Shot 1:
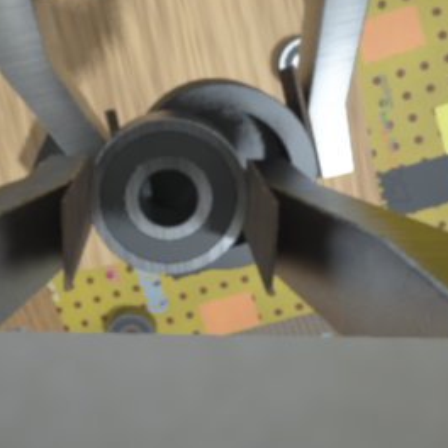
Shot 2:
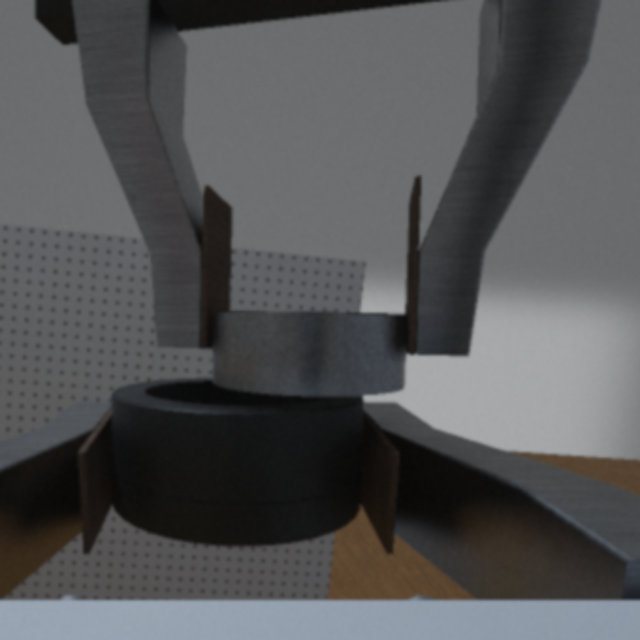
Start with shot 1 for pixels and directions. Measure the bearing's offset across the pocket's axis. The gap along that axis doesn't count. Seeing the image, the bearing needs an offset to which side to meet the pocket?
The right
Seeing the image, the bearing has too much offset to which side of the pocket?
The left
